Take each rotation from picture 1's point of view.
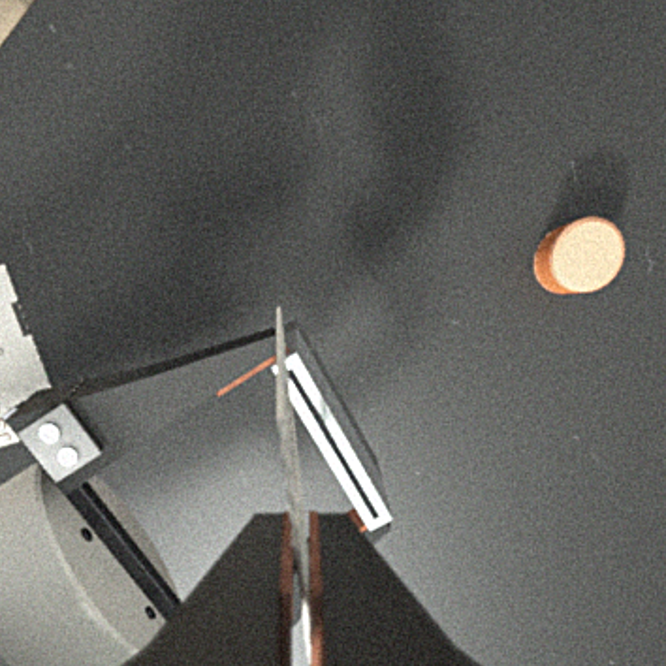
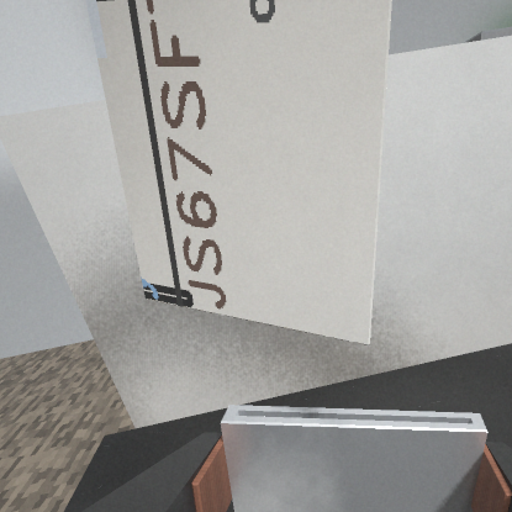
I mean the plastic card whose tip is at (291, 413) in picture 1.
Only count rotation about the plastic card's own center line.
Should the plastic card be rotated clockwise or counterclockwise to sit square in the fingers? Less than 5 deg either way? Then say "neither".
Clockwise
